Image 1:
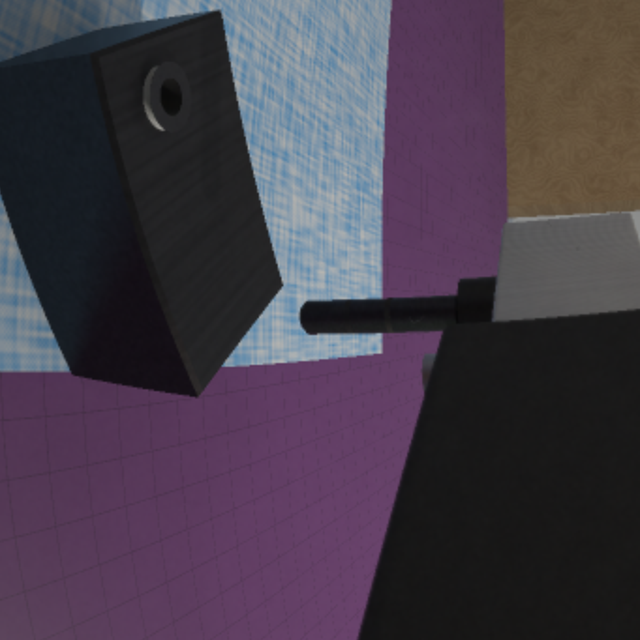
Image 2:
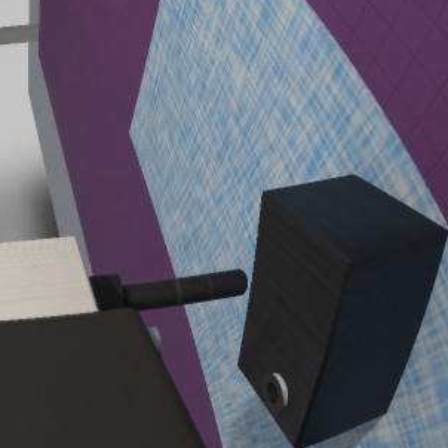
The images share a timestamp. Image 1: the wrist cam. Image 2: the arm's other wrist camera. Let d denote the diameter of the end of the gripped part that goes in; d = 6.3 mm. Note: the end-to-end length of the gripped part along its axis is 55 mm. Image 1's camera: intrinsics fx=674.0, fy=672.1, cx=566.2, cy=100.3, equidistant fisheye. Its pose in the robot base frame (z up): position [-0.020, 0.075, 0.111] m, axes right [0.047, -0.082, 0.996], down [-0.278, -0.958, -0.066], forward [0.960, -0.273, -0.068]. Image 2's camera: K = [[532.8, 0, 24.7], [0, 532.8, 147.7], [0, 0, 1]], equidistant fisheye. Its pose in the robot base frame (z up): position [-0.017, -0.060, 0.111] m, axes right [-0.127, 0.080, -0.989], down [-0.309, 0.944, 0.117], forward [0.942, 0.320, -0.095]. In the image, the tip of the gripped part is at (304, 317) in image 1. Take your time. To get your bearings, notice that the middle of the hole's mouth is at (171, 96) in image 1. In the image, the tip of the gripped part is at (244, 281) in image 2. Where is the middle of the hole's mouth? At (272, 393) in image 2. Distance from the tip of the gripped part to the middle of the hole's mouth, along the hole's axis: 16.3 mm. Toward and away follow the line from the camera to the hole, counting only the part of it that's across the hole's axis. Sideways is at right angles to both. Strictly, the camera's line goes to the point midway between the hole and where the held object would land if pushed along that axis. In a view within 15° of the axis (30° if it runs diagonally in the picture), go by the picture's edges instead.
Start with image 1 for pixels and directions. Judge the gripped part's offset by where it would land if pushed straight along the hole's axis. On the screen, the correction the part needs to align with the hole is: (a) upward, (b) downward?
(a) upward
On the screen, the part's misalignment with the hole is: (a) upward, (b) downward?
(b) downward
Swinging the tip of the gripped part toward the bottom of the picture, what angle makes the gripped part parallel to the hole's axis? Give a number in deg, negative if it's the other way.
-2
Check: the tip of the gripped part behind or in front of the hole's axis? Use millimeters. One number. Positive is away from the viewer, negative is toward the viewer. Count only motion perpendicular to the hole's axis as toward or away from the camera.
+17.7
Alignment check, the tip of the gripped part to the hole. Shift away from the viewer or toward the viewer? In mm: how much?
Toward, 17.7 mm
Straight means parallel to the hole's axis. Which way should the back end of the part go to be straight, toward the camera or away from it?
Toward the camera, by 4°.
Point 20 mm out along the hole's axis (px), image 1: (267, 88)
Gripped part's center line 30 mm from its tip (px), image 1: (463, 312)
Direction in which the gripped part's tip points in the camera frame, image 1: [-1.00, 0.09, -0.01]
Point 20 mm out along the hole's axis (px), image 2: (210, 411)
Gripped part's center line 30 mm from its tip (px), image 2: (119, 299)
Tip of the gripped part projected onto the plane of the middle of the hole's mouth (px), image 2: (300, 267)
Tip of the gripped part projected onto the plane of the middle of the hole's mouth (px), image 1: (230, 313)
